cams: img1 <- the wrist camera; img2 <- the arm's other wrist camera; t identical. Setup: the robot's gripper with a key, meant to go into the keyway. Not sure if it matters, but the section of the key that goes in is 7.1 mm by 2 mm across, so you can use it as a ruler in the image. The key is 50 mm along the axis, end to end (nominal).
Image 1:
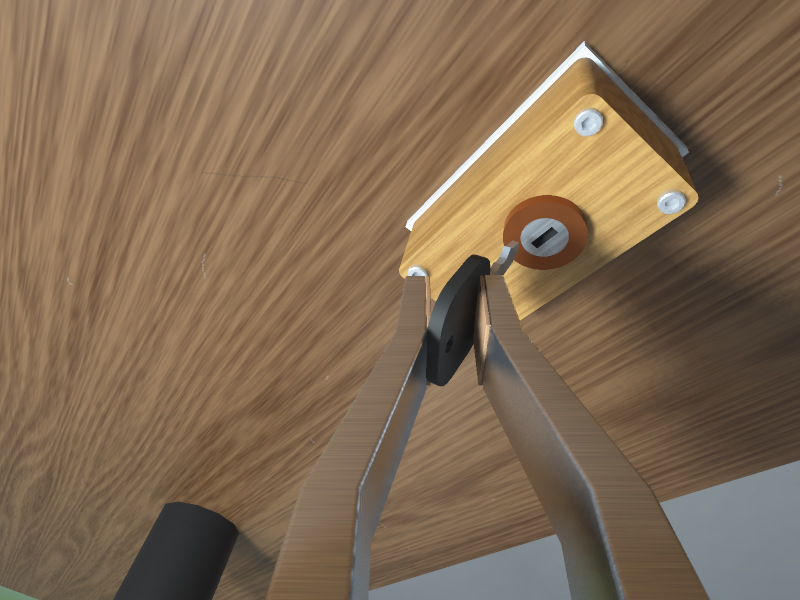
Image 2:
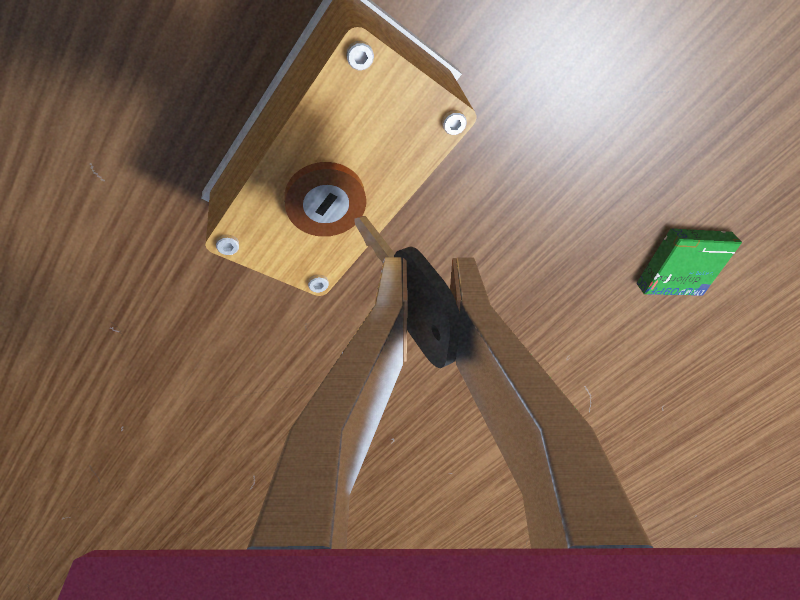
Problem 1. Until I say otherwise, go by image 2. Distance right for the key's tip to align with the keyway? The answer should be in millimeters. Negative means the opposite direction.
-8

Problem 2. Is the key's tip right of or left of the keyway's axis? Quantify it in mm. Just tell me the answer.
Right, 8 mm

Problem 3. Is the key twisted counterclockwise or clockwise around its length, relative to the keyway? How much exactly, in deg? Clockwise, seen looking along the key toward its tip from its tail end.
Counterclockwise, 38.4 degrees

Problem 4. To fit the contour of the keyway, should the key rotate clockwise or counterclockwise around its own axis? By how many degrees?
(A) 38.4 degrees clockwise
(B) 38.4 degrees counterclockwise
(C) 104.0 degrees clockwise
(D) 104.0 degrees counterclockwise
A

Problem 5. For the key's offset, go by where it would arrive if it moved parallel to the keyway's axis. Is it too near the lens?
No

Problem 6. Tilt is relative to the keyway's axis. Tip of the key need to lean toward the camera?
No

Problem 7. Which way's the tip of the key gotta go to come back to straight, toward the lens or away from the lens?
Away

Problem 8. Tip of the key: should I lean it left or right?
Right.

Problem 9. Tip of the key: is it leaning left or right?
Left.

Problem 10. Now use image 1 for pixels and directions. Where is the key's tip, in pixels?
(515, 244)

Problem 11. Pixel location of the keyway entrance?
(544, 237)

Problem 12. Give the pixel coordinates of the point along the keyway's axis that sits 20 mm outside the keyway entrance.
(544, 283)

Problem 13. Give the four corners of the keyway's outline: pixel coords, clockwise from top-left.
(530, 243), (551, 226), (558, 232), (537, 248)

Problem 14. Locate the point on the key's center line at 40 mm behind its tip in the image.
(452, 329)

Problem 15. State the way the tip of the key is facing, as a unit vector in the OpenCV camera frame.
[0.50, -0.55, 0.67]

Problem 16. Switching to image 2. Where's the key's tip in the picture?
(357, 220)

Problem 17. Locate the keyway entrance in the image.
(326, 204)

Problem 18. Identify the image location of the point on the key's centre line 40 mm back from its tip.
(431, 317)

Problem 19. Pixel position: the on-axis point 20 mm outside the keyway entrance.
(333, 248)

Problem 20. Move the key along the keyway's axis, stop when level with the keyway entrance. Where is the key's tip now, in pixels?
(354, 206)

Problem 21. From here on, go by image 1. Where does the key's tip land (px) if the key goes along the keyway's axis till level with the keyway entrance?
(516, 230)
